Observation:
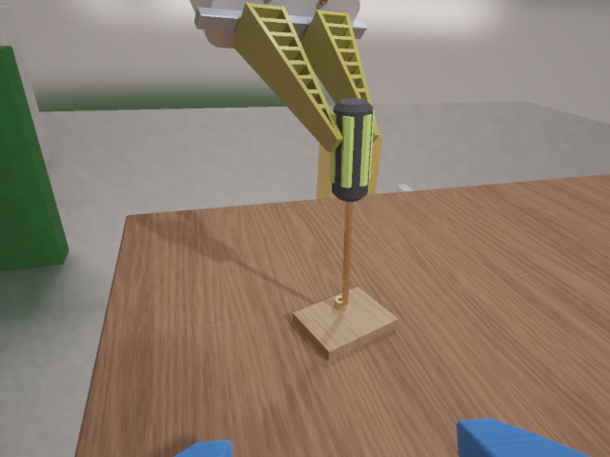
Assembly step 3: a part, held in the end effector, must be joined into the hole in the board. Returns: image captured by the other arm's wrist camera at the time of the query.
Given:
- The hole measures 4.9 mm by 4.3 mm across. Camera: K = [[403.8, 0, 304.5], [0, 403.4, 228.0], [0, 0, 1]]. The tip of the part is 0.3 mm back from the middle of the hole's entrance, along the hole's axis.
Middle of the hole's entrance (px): [341, 299]
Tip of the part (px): [345, 303]
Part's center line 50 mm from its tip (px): [347, 238]
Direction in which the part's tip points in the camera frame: [0.02, 0.86, 0.51]
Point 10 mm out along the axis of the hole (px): [342, 287]
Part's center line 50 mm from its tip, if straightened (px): [352, 236]
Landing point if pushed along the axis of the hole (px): [345, 303]

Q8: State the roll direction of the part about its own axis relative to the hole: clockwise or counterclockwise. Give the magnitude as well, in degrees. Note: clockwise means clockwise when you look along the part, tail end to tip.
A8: Unclear from this view: somewhere between 17° clockwise and 41° counterclockwise. A closer look or another angle would help.

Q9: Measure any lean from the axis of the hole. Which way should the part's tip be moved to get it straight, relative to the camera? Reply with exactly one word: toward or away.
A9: toward

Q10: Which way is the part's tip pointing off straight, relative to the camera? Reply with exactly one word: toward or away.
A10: away

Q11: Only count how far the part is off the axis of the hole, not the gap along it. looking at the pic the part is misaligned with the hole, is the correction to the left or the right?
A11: to the left

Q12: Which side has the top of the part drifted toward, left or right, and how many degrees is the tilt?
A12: Left, 3°

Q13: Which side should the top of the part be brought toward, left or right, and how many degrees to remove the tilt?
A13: Right, 3°
